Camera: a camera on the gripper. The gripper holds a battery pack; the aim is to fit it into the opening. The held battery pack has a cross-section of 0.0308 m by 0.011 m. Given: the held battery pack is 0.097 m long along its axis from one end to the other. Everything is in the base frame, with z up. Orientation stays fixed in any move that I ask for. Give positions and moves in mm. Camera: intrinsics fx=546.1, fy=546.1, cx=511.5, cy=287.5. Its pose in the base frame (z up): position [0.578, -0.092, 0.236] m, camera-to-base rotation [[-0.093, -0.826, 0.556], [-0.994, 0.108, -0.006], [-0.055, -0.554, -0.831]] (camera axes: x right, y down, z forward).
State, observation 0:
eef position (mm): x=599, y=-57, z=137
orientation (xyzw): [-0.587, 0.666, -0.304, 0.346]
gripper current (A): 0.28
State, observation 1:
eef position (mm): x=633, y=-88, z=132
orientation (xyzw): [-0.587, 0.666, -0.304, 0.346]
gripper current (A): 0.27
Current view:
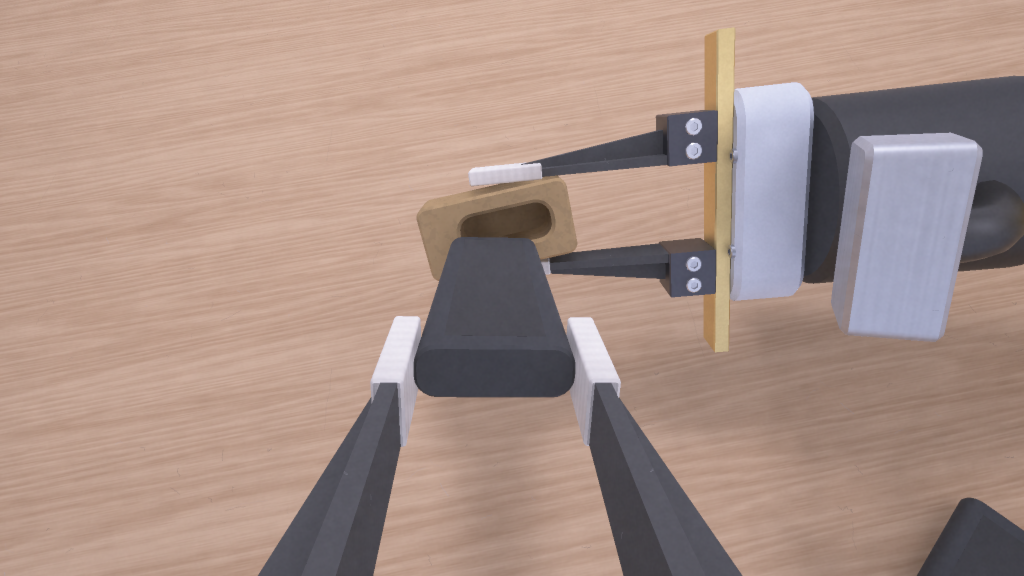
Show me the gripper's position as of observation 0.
x=599, y=-57, z=137
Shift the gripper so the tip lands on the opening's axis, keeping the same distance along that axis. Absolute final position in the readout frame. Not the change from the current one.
x=638, y=-94, z=138
